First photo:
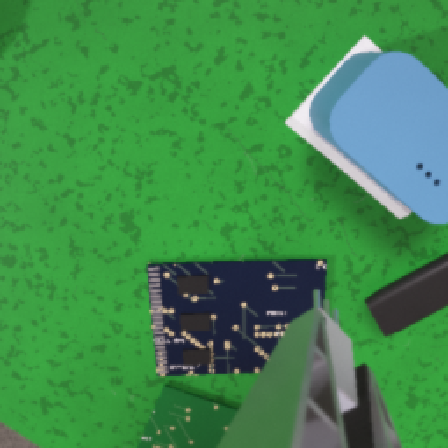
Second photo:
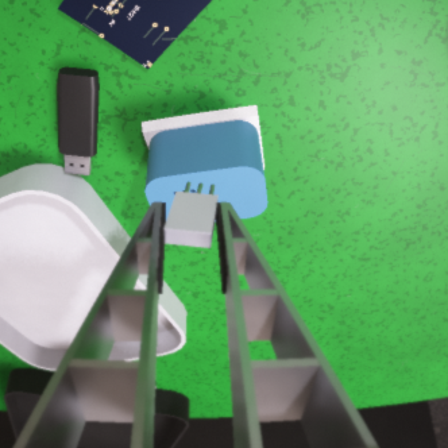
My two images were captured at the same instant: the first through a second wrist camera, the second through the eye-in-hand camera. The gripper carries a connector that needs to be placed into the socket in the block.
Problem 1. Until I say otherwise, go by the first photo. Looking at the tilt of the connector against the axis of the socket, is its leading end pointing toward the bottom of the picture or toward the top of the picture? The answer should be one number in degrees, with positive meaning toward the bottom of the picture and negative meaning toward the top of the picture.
-17

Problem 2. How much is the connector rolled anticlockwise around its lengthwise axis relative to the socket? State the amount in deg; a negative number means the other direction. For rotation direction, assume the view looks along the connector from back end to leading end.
-12

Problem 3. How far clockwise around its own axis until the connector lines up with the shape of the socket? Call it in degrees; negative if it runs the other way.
-12

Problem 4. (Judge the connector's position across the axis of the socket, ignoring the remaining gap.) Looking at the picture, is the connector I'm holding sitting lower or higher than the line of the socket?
lower

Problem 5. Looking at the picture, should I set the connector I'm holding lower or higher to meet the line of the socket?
higher

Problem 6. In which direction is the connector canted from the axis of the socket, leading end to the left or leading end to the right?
right

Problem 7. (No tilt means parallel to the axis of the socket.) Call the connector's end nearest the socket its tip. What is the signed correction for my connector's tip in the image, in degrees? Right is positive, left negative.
-10°
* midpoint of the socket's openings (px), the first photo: (429, 174)
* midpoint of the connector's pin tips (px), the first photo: (326, 301)
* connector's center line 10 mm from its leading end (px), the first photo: (327, 332)
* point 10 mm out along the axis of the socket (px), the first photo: (442, 182)
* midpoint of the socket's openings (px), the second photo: (184, 192)
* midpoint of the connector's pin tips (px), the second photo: (200, 184)
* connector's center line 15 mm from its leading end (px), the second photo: (194, 211)
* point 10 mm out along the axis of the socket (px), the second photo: (183, 211)
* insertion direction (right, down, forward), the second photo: [0.01, -0.79, 0.61]
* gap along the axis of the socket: 34.7 mm
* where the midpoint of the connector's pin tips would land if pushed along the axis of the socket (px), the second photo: (199, 111)
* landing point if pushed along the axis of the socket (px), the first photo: (298, 252)
